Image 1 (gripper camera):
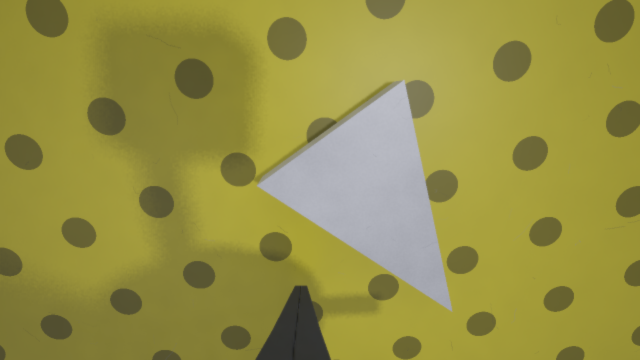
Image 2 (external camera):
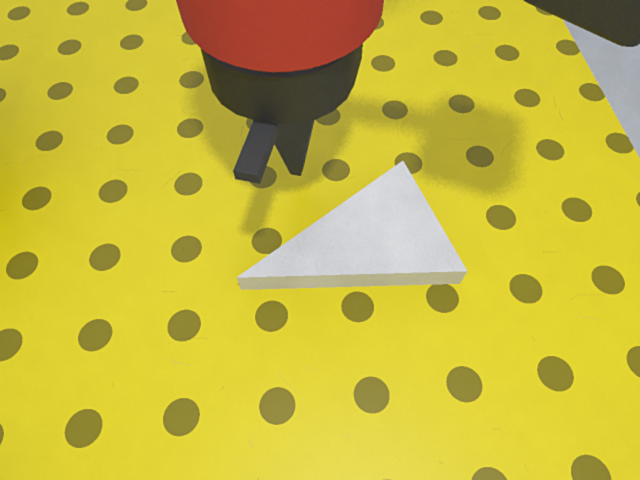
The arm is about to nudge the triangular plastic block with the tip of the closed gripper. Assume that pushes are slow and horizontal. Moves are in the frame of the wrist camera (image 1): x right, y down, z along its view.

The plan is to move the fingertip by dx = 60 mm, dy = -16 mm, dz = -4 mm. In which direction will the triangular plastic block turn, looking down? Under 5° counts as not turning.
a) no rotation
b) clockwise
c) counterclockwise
c

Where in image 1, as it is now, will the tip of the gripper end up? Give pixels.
[429, 257]

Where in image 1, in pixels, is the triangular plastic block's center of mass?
[371, 196]

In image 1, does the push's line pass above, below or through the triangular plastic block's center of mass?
Below it
